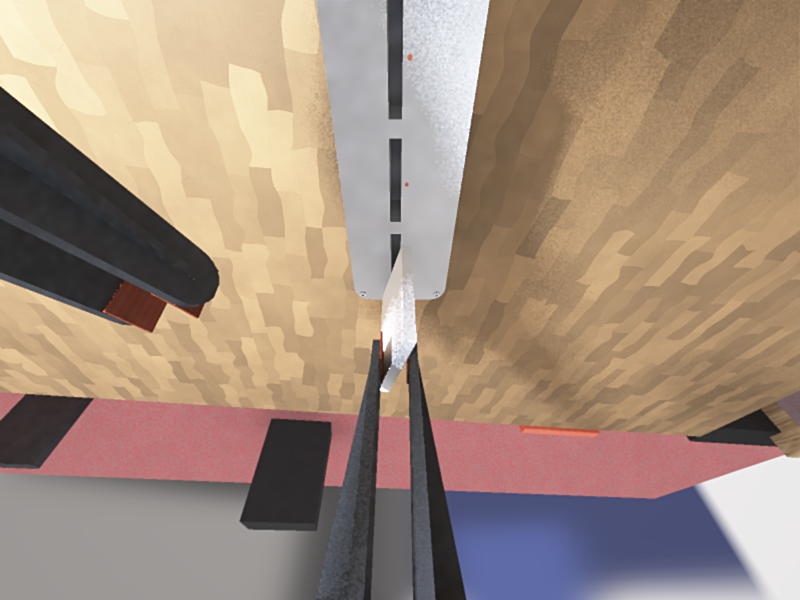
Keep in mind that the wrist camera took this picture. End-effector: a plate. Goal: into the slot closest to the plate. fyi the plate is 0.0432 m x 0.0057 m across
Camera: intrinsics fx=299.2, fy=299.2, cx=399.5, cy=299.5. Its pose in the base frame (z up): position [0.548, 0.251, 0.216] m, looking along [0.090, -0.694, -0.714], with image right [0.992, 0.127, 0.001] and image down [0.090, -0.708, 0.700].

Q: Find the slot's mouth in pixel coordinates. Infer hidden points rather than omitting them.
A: [395, 263]
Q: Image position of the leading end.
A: [395, 273]
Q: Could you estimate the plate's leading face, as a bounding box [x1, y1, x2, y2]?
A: [382, 244, 411, 298]
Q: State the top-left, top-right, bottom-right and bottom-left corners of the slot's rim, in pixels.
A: [390, 234], [400, 234], [400, 288], [391, 288]
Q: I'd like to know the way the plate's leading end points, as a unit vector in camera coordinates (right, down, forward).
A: [-0.01, -0.70, 0.72]
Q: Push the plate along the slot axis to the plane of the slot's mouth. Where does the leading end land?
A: [396, 266]
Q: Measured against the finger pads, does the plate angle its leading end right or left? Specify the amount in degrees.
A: Left, 0.3°
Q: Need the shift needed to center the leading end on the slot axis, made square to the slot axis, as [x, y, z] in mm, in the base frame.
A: [-0.5, 2.3, 0.0]
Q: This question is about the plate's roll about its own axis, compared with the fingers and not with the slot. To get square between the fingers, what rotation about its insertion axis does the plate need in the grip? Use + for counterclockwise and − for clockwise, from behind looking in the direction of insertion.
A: 16.7°
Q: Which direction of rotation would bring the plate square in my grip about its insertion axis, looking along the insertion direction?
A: Counterclockwise
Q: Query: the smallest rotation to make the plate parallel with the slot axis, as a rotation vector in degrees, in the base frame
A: [0, 0, 0]
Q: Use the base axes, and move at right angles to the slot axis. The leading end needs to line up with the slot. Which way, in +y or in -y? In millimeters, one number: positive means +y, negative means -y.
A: 2.3
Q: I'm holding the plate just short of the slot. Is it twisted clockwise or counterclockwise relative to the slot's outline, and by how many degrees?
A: Clockwise, 16.7 degrees.
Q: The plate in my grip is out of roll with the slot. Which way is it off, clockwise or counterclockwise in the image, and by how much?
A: Clockwise, by 16.7°.
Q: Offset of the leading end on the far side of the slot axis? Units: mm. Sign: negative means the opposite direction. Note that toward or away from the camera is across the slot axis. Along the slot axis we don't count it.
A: 2.4
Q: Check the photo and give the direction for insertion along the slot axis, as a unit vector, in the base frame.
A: [0.00, 0.00, -1.00]
